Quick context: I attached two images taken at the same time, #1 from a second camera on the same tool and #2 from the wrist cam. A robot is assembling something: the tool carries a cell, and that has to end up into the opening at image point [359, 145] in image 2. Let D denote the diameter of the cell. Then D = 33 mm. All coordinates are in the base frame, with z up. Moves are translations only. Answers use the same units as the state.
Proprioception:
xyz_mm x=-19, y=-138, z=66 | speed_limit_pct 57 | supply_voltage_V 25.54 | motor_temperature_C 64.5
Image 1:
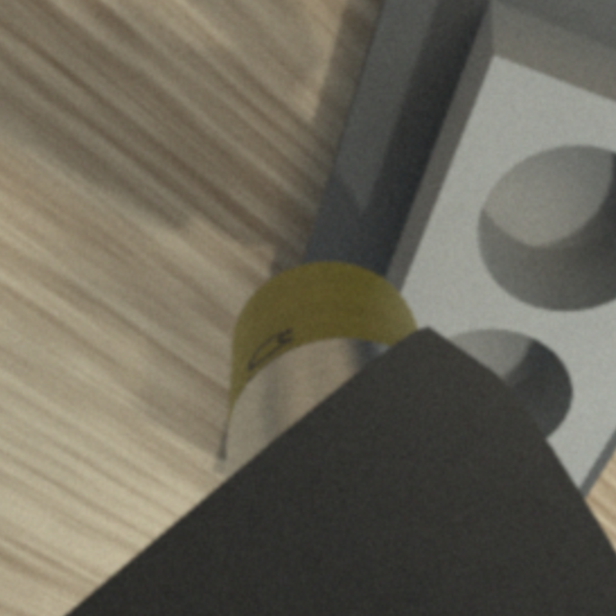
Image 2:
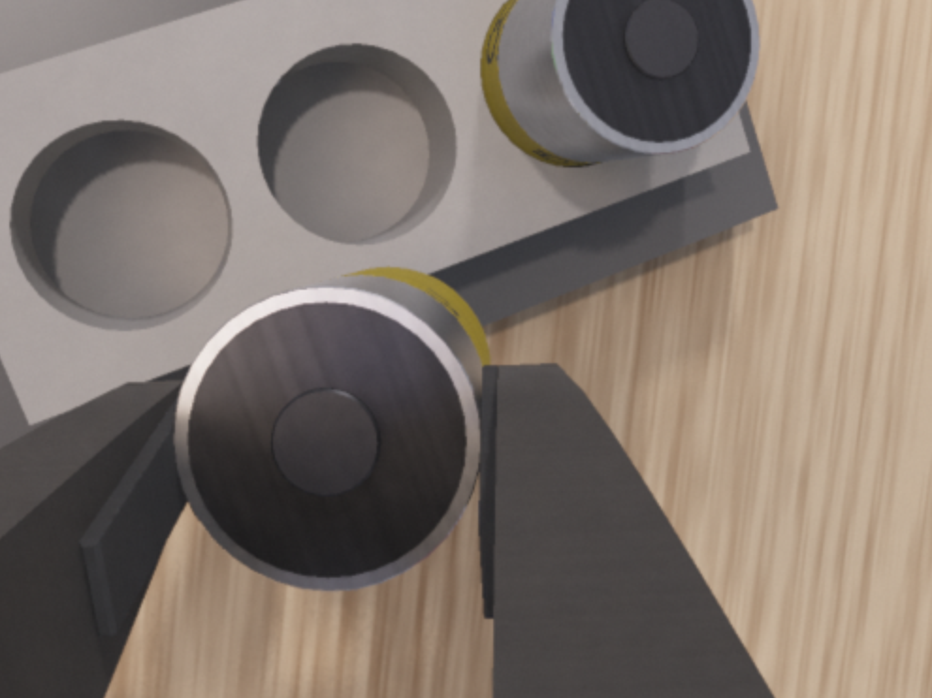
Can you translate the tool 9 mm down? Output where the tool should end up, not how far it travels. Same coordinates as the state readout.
x=-19, y=-138, z=57
